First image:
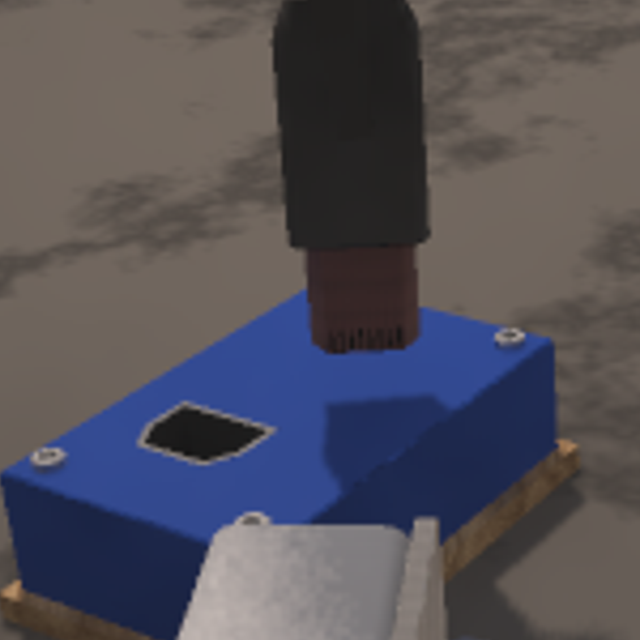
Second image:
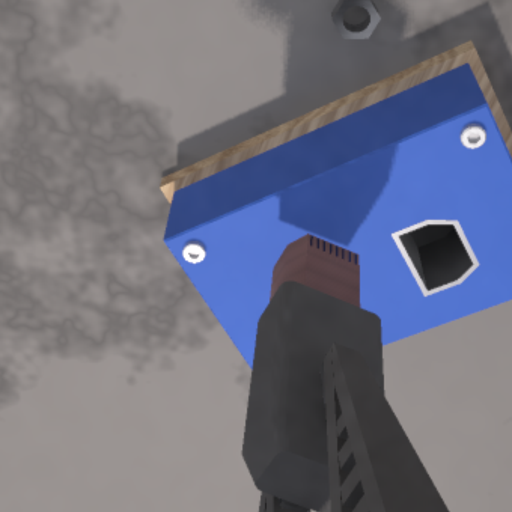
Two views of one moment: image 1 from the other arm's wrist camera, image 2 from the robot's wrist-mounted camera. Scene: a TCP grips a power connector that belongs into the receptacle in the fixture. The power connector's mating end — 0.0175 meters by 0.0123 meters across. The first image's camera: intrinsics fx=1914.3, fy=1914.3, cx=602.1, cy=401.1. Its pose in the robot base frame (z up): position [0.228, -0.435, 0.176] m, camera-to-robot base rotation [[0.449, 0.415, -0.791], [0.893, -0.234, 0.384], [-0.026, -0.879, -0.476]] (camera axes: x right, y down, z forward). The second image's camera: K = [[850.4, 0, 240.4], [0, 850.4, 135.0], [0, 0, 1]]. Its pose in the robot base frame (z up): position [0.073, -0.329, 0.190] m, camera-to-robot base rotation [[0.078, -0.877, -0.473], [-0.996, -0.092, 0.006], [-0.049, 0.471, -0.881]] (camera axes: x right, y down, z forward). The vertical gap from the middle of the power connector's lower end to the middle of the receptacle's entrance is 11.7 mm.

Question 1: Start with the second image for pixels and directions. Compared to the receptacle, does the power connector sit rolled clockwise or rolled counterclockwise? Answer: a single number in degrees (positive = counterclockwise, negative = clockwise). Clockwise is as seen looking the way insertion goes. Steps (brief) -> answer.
Across its tip, its midline runs from (285,247) to (356,277)
Matched to the receptacle, that would run from (303,233) to (338,290)
So it's rolled about 38° counterclockwise
Answer: +38

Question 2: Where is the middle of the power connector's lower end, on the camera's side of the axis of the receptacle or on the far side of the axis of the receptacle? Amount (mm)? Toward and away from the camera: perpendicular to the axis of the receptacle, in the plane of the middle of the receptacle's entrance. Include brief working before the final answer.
The second image: tip at (321,262), receptacle at (438,254)
The first image: tip at (366,338), receptacle at (200,435)
Let g be the gap along the axis, d the offset away from the second image's camera, and s the offset to the right in the second image
s ≈ -26.1 mm
In the second image it looks -3.8 mm out along the axis: 0.6 g + 0.79 d + 0.08 s = -3.8
In the first image it looks 11.7 mm out along the axis: 0.88 g + 0.42 d - 0.23 s = 11.7
Solving: g = 11.8 mm, d = -11.1 mm
Answer: 11.1 mm to the camera's side

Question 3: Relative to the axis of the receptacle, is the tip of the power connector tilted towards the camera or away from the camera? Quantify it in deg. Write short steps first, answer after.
If it were straight, the power connector would be seen about 37° from end-on
It's seen about 40° from end-on
Its tail end leans 40 - 37 = 3° away from the camera, so its tip points towards the camera
Answer: 3 degrees towards
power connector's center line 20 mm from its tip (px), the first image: (358,220)
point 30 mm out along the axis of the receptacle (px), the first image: (175,264)
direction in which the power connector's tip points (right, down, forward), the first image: [0.01, 0.92, 0.40]
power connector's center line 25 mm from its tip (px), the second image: (317,346)
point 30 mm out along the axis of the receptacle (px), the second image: (461,342)
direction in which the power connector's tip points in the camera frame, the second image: [0.10, -0.53, 0.84]
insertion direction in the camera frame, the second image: [0.05, -0.47, 0.88]
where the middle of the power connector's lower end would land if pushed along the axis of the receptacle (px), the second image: (319,232)
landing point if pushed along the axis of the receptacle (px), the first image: (372,402)
